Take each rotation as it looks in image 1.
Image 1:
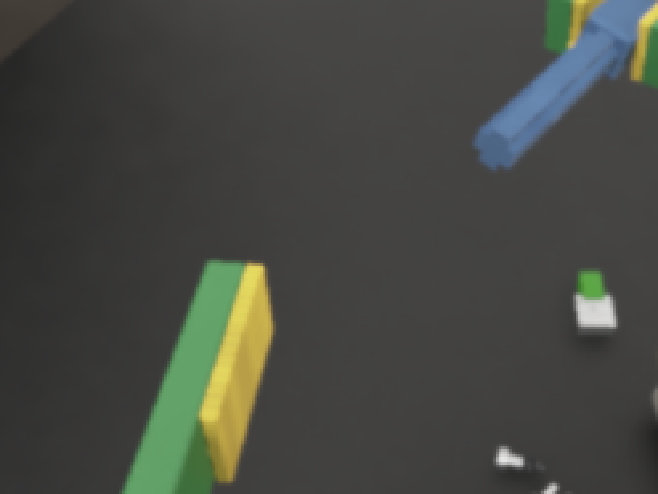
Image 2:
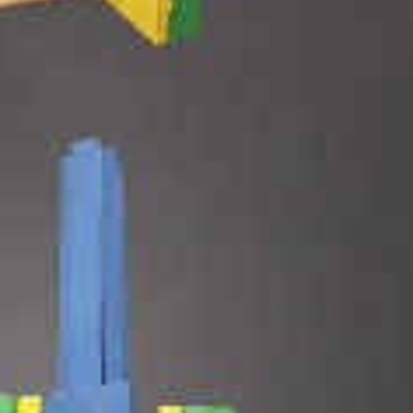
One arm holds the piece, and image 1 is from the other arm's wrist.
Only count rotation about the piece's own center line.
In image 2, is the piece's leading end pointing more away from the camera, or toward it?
away
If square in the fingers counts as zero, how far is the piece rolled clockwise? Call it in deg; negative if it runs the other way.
17.3
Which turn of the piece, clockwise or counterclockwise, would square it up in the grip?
counterclockwise
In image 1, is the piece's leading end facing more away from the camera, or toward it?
toward
